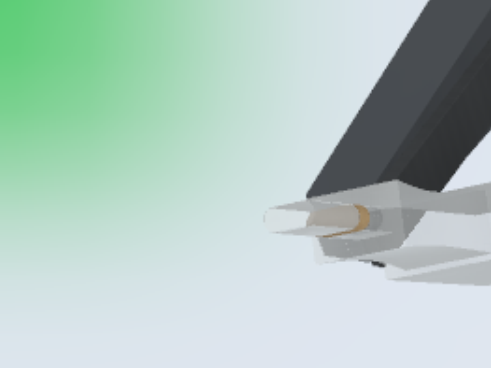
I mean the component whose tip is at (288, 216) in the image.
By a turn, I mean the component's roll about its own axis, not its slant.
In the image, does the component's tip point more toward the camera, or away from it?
toward

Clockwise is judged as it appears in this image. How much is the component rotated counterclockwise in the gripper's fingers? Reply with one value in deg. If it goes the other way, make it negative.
17

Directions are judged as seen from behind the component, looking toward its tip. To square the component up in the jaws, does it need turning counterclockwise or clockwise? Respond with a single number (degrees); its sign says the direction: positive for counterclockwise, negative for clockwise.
17

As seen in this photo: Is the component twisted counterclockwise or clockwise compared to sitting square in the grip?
counterclockwise

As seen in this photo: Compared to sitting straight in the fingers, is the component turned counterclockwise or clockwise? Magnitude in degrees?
counterclockwise, 17°
